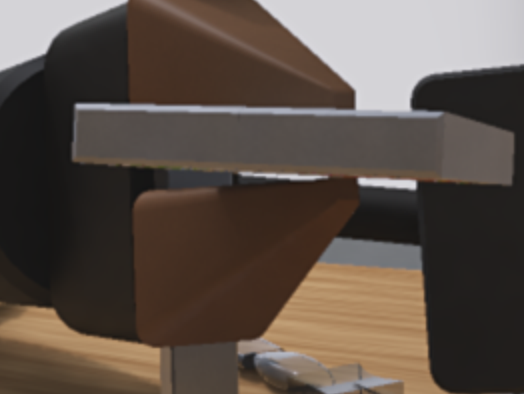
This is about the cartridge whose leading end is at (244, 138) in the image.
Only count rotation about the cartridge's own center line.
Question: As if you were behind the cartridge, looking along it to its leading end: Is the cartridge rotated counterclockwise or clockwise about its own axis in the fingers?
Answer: counterclockwise
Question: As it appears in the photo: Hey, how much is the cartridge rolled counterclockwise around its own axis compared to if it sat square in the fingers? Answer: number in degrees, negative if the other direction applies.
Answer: -5
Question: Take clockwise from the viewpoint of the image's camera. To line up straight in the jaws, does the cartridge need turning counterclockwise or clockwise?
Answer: counterclockwise
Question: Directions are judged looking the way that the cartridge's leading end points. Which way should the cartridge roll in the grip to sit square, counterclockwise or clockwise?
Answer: clockwise
